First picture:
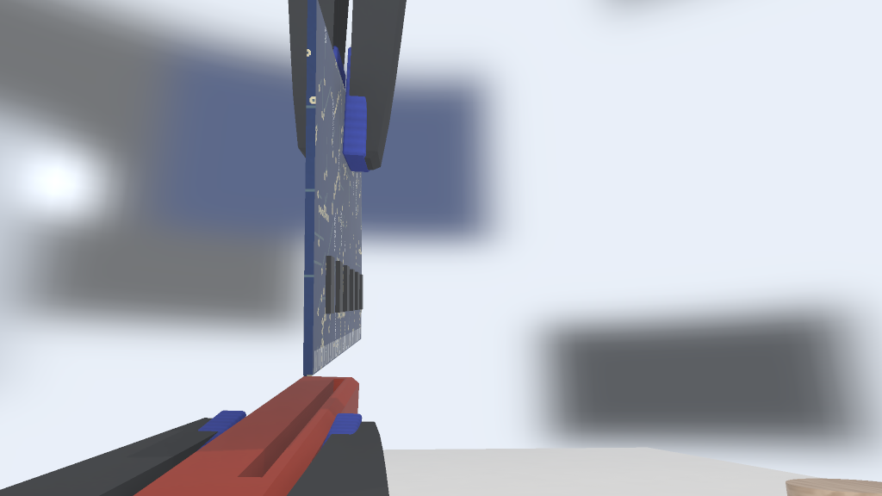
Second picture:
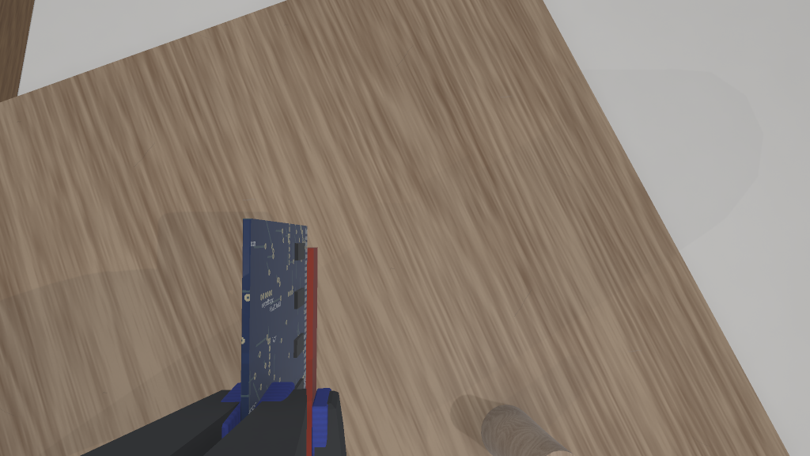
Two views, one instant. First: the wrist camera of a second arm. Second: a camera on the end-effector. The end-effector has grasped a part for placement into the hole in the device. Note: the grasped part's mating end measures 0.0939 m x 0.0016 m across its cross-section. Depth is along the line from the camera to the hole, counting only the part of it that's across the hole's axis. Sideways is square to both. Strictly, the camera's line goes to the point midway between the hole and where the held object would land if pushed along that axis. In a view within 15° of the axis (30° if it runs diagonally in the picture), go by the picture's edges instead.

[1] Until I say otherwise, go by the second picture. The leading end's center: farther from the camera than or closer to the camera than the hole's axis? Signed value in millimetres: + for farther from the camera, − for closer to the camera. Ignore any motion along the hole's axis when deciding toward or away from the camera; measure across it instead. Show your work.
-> The second picture: leading end at (303, 368), hole at (295, 402)
The first picture: leading end at (342, 351), hole at (312, 408)
Let g be the gap along the axis, d the offset away from the second picture's camera, and s the offset to the right in the second picture
s ≈ -2.5 mm
In the second picture it looks -10.7 mm out along the axis: 0.33 g + 0.94 d + 0.02 s = -10.7
In the first picture it looks 13.7 mm out along the axis: 0.98 g - 0.15 d - 0.1 s = 13.7
Solving: g = 11.4 mm, d = -15.3 mm
So: -15.3
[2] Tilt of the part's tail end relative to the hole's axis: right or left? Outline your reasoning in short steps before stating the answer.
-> Leading end at (303, 368)
10 mm back along its center line: (297, 376)
If it were straight, that would be at (299, 376)
The difference has a component of 1.4 px left
At about 3.23 px/mm, that's 1.4 / 3.23 = 0.4 mm
Its tail end leans asin(0.4 / 10) = 2° that way, so its leading end points right
So: Left
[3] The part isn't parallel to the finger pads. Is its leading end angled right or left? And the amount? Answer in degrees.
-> 3° right
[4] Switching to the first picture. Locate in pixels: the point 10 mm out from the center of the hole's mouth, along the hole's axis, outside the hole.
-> (314, 362)
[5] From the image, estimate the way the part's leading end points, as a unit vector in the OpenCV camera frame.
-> [0.01, 1.00, -0.10]
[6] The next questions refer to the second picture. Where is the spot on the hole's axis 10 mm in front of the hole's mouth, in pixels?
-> (290, 412)
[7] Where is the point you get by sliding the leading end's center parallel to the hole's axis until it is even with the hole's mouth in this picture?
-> (307, 359)
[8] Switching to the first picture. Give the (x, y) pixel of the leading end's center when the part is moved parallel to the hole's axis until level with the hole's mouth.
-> (339, 397)
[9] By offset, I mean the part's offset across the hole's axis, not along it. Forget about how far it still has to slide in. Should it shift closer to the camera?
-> Yes
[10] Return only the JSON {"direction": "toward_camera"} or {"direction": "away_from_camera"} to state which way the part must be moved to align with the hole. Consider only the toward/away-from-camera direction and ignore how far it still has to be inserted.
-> {"direction": "toward_camera"}
